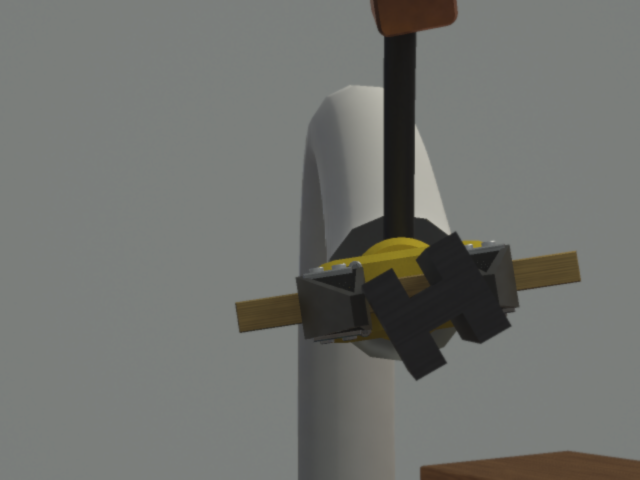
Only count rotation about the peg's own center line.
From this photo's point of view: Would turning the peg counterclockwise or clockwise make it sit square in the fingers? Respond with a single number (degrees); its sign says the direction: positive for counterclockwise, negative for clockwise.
-21
